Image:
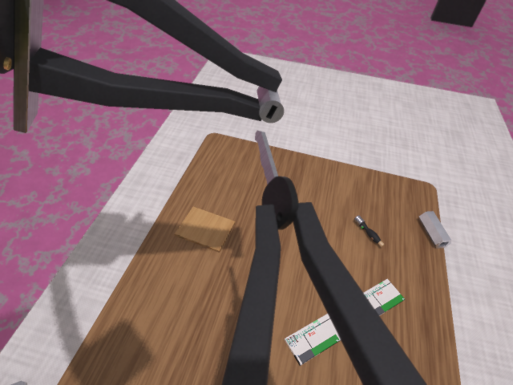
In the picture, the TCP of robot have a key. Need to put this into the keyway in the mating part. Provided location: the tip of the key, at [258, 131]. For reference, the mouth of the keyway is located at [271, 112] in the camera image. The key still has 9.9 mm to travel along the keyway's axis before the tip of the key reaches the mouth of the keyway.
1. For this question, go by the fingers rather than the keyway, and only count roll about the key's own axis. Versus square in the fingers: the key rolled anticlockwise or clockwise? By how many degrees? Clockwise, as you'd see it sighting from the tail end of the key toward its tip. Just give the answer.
Clockwise, 28°

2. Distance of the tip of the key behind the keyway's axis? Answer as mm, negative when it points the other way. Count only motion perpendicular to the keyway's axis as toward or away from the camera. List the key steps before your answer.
Tip at [258, 131], keyway at [271, 112]
Gap along the axis ≈ 9.9 mm
Pushed straight in, it lands at [256, 122]
Its miss has a component of 6.7 px away from the viewer
Scale that way ≈ 1.67 px/mm
Offset = 6.7 / 1.67 = 4.0 mm
=> +4.0

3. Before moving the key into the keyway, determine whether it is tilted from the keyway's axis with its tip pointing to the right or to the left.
Left

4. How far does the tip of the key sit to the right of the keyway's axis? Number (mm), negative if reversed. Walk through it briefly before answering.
Tip at [258, 131], keyway at [271, 112]
Gap along the axis ≈ 9.9 mm
Pushed straight in, it lands at [256, 122]
Its miss has a component of 16.6 px to the left
Scale that way ≈ 1.89 px/mm
Offset = 16.6 / 1.89 = 8.8 mm
=> -8.8

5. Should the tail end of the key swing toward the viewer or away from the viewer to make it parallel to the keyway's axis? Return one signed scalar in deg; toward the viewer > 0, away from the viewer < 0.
+20

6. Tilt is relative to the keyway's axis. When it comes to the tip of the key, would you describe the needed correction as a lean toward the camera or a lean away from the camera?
Away
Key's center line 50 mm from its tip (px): [283, 218]
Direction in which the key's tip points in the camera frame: [-0.22, -0.85, 0.48]
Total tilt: 20°
